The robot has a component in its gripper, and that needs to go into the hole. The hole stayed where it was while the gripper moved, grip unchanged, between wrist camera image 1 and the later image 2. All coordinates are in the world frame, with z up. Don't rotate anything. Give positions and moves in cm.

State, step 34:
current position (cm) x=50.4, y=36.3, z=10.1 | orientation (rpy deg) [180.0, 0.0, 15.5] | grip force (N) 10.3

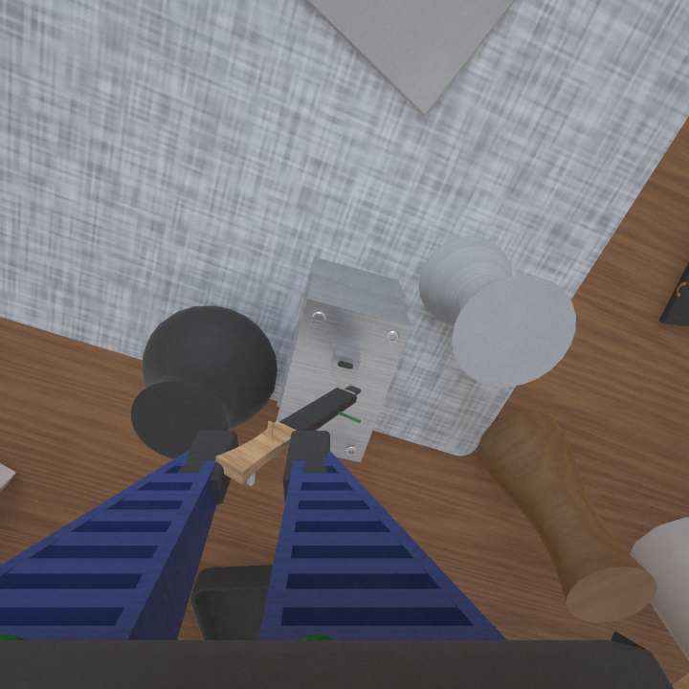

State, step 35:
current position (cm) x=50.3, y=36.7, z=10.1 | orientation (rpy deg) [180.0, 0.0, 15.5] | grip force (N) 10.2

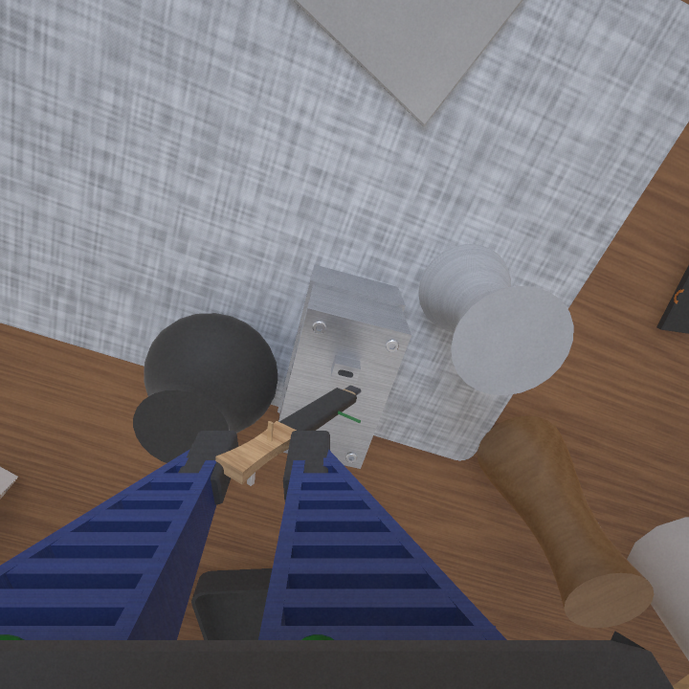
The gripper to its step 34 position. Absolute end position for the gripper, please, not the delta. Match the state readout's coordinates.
x=50.4, y=36.3, z=10.1
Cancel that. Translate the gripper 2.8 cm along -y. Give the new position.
x=50.3, y=33.9, z=10.1
